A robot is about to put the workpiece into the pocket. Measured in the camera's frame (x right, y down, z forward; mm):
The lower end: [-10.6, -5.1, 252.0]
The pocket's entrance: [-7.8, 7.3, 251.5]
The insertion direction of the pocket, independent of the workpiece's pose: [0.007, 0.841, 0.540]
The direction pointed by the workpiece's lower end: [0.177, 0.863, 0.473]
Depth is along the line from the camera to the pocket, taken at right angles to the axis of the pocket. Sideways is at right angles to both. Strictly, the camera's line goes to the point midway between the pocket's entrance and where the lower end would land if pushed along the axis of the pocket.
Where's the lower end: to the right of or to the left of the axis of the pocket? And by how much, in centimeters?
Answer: 0.24 cm left

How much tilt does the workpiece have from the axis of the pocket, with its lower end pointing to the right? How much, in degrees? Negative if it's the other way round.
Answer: 10

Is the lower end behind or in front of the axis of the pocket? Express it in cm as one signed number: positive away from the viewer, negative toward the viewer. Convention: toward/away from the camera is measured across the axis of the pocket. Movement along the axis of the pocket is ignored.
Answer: 0.72
